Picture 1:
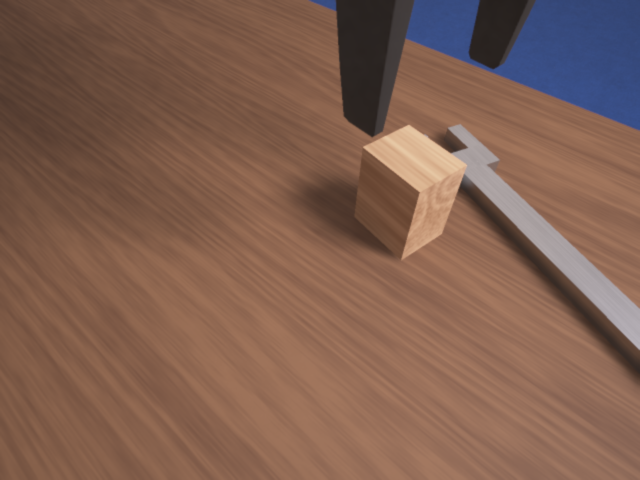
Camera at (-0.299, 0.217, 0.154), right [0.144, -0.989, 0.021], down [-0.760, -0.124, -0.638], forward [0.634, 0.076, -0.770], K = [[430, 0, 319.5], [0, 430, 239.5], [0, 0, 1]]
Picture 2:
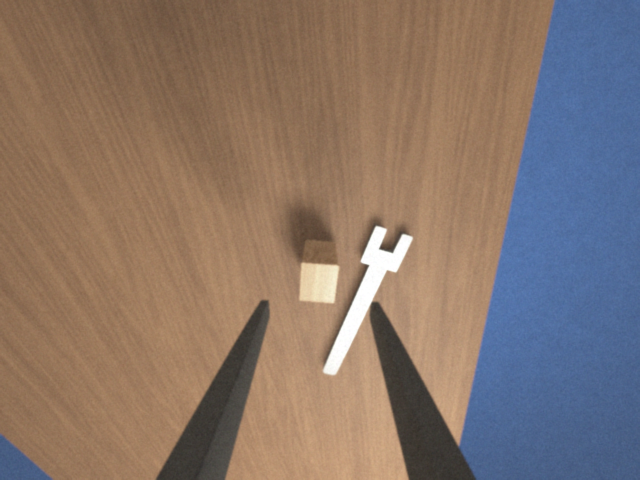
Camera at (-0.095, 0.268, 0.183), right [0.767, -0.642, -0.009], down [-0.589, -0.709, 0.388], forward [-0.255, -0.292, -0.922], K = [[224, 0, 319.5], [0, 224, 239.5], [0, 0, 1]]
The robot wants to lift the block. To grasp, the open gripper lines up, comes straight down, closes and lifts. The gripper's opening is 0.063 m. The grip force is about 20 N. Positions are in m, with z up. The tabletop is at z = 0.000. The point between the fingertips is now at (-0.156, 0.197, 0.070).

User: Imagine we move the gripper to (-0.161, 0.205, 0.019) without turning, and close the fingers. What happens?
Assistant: It's held firmly, and lifts cleanly.

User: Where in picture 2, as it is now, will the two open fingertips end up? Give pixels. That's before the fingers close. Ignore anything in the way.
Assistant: (271, 263) and (347, 264)
